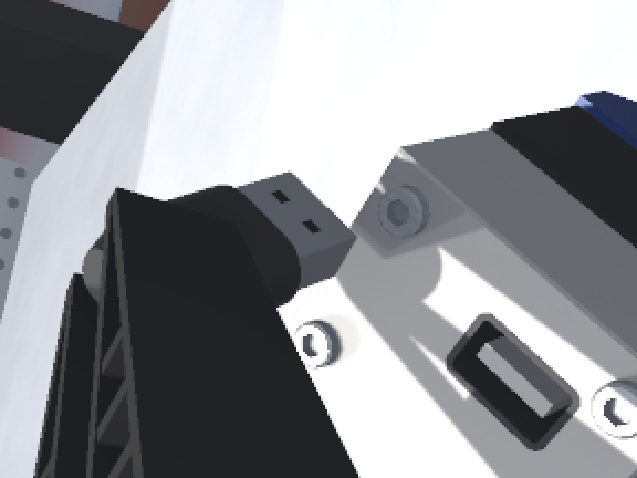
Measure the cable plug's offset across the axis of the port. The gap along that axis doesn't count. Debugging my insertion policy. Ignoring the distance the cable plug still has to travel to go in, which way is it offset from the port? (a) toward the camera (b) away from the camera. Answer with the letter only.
b
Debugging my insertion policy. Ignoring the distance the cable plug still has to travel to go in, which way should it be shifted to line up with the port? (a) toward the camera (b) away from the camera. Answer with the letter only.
a
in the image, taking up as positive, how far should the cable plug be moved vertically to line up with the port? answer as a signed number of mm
-26.0 mm
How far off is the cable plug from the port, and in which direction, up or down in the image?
26.0 mm up
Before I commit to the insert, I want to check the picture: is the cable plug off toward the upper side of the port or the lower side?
It's off toward the upper side in the picture.
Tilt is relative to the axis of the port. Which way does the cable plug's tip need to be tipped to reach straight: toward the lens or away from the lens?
Away from the lens, by 5°.
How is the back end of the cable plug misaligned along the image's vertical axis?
Tilted down
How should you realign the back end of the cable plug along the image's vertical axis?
Tilt it up
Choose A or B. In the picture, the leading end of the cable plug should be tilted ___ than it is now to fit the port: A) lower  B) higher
A
